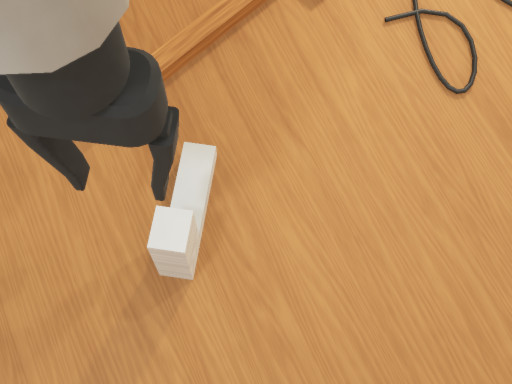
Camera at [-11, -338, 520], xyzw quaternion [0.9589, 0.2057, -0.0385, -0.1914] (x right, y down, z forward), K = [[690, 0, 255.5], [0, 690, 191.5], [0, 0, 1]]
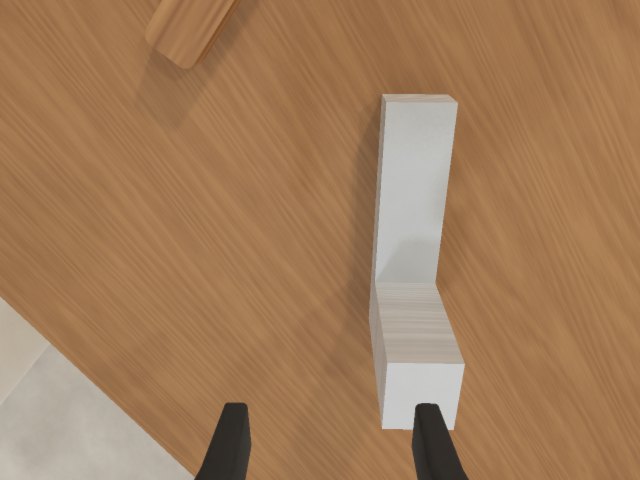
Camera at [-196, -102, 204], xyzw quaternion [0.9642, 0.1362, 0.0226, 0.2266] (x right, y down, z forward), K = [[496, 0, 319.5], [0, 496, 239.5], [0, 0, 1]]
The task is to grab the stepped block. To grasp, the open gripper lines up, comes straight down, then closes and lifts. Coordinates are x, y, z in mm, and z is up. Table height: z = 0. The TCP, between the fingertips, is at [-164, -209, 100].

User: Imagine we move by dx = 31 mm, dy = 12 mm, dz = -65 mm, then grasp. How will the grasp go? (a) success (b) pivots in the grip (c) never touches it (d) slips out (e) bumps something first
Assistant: a

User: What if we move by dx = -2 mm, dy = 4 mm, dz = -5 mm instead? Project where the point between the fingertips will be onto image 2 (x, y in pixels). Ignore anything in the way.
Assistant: [328, 404]

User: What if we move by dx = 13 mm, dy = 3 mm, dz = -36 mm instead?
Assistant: [368, 348]

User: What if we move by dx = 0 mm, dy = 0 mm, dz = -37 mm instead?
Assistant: [330, 345]

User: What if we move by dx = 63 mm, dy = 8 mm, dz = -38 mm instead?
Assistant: [505, 366]

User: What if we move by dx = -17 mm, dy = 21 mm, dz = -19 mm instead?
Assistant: [298, 315]

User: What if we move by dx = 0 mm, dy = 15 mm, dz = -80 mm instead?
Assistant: [340, 254]

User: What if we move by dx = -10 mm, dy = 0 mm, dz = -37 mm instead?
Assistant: [303, 338]
